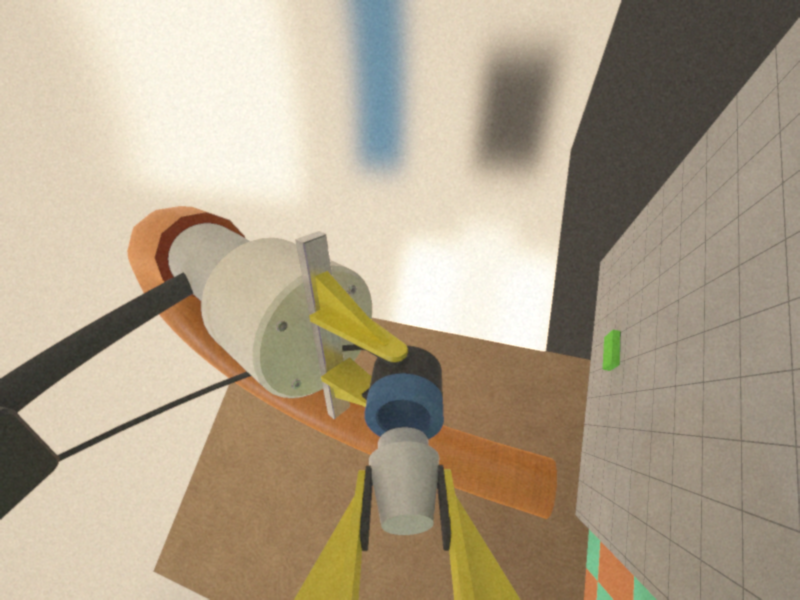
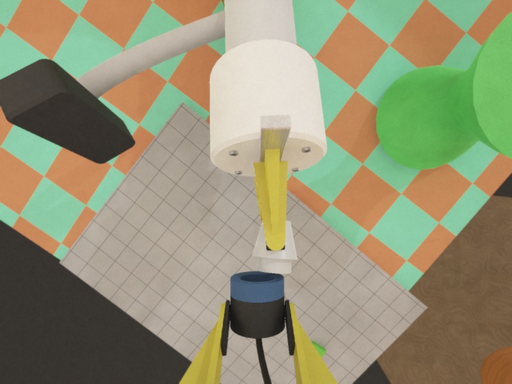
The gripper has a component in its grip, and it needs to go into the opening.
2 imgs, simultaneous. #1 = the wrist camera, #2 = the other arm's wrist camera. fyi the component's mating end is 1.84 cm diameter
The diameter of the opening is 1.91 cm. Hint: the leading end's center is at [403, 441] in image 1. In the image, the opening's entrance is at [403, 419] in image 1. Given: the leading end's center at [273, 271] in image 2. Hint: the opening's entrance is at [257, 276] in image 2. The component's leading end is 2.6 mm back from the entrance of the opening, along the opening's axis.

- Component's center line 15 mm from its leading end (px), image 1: [405, 483]
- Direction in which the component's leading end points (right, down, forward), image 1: [-0.04, -0.61, 0.79]
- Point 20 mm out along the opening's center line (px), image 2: [256, 239]
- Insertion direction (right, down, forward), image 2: [0.01, 0.99, -0.14]
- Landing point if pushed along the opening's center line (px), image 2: [273, 276]
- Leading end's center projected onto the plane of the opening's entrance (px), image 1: [403, 434]

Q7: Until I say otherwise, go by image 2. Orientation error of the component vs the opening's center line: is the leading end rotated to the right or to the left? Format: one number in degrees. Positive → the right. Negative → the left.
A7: -4.5

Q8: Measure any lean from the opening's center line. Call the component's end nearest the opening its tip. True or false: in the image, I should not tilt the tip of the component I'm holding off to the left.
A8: True

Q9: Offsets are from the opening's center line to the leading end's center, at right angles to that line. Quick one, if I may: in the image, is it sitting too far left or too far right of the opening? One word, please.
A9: right

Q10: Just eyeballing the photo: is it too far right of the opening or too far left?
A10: It's too far right.

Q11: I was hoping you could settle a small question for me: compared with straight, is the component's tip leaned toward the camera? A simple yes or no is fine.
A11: Yes

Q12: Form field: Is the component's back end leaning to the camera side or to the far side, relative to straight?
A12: The back end leans 6.8° to the far side.
